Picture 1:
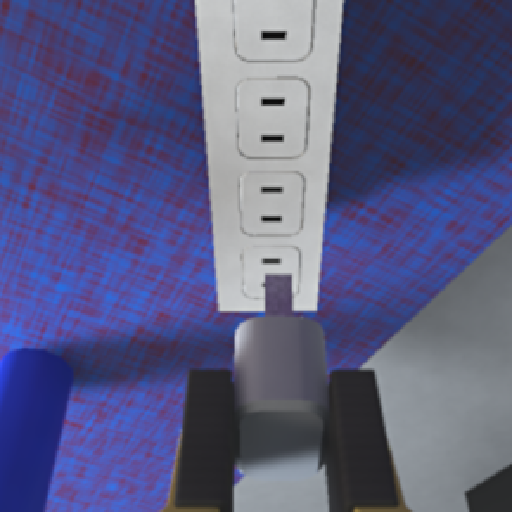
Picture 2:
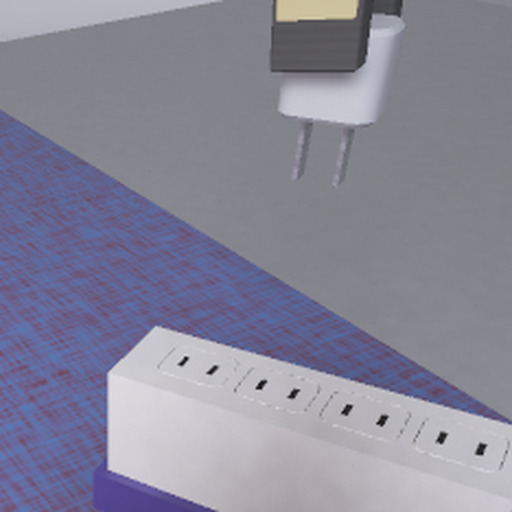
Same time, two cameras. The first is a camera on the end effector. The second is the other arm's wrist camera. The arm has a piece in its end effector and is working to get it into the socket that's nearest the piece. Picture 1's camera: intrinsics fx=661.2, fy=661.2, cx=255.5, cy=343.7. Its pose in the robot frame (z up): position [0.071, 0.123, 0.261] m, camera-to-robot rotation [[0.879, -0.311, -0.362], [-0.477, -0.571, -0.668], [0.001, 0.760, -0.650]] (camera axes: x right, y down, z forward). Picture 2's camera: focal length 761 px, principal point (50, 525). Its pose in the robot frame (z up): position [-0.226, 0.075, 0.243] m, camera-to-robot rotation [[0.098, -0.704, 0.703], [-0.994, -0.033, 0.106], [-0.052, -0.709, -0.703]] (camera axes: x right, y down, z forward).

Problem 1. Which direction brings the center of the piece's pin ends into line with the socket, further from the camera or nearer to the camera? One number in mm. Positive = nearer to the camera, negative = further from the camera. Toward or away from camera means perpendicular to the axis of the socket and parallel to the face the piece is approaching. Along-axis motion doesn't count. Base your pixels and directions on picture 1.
0.3
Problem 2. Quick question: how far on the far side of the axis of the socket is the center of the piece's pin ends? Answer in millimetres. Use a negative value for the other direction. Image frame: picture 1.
0.3
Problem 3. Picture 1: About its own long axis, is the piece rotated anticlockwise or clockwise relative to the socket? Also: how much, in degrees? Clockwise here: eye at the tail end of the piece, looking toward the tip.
1 deg clockwise
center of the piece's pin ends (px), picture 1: (277, 294)
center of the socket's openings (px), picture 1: (272, 120)
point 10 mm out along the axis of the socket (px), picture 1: (273, 138)
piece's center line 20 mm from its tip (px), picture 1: (278, 359)
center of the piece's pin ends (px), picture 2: (317, 181)
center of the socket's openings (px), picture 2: (277, 389)
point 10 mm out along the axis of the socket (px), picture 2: (281, 366)
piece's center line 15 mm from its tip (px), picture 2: (327, 129)
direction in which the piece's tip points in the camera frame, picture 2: [0.06, 0.70, 0.71]
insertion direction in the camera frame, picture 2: [0.05, 0.71, 0.70]
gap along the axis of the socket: 77.0 mm
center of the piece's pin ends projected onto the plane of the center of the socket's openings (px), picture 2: (278, 389)
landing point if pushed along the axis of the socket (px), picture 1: (272, 121)
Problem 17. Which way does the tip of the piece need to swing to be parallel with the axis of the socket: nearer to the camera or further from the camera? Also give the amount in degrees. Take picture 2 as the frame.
0 deg
